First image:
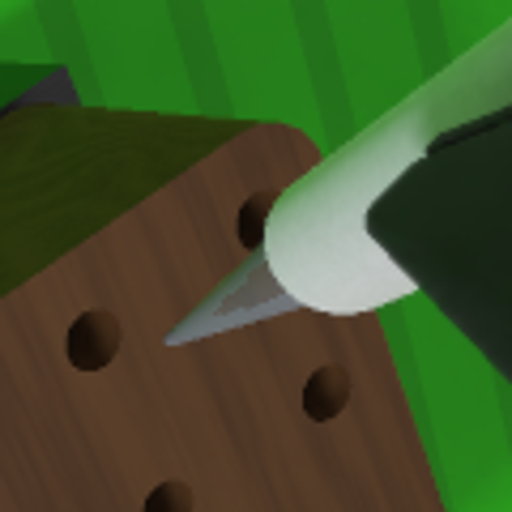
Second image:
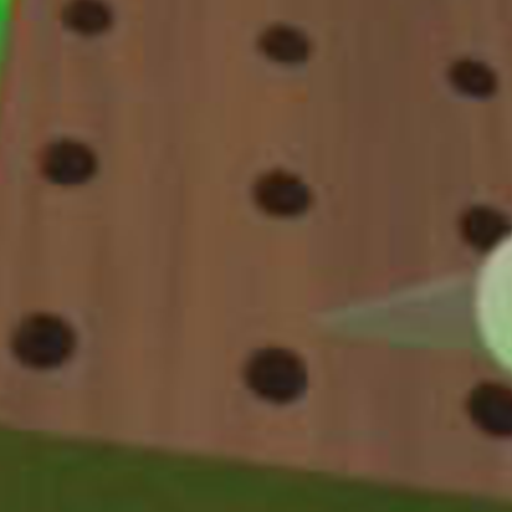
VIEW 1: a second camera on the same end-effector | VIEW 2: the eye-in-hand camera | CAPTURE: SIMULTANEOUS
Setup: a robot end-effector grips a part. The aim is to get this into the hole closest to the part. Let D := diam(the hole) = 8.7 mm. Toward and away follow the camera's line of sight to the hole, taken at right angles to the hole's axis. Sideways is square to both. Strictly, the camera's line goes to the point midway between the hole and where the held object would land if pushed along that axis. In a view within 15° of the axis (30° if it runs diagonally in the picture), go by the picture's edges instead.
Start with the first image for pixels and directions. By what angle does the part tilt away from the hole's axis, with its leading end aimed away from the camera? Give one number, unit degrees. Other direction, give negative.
30
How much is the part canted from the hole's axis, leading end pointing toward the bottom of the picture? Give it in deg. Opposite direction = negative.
12
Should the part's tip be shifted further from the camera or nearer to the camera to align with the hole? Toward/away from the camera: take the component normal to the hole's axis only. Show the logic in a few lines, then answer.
The first image: leading end at [171, 339], hole at [93, 340]
The second image: leading end at [319, 324], hole at [275, 374]
Let g be the gap along the axis, d the offset away from the first image's camera, and s the offset downward in the first image
s ≈ -3.2 mm
In the first image it looks 8.2 mm out along the axis: 0.61 g + 0.79 d + 0.01 s = 8.2
In the second image it looks 2.6 mm across the axis (right is positive): -0.83 d + 0.56 s = 2.6
Solving: g = 20.3 mm, d = -5.3 mm
So: further
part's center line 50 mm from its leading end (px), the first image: [329, 247]
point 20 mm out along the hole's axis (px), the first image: [193, 375]
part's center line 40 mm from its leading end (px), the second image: [474, 310]
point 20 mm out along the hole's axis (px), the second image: [310, 281]
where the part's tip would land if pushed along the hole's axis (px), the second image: [282, 417]
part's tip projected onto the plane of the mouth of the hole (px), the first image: [70, 307]
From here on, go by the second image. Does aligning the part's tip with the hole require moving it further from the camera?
yes
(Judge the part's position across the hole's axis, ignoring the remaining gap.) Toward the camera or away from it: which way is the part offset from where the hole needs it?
Toward
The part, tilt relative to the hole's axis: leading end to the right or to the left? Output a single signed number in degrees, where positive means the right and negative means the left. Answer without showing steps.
-17
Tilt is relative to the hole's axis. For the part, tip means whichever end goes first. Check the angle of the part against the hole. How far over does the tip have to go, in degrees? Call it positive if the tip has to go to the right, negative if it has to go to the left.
+17°
